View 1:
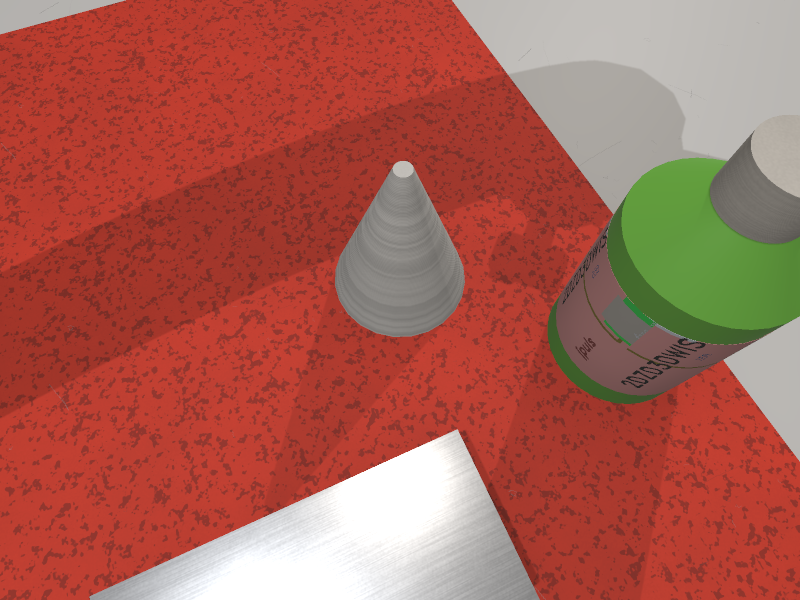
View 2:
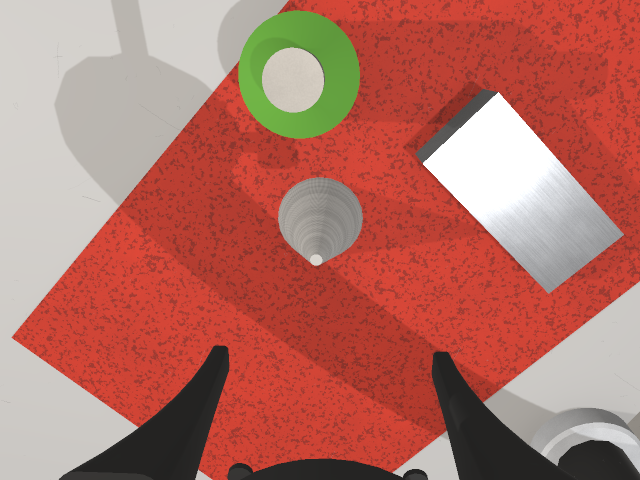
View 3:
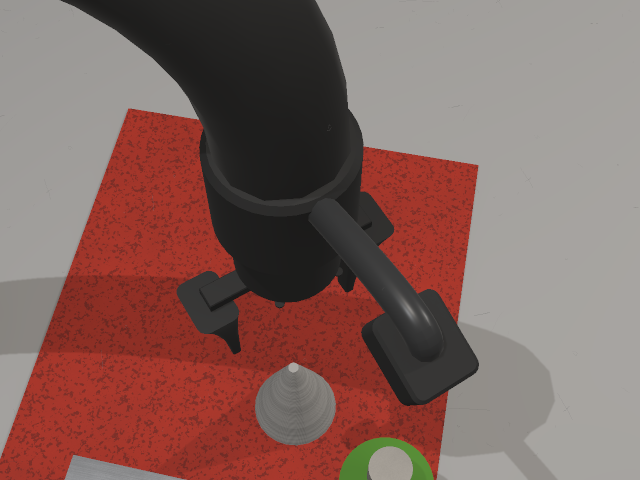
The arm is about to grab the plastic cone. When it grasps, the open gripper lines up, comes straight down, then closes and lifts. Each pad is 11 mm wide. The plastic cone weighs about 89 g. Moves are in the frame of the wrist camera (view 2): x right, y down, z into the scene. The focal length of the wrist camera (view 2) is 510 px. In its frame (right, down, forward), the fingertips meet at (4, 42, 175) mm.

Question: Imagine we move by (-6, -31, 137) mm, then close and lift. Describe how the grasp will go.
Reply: It's held firmly, and lifts cleanly.
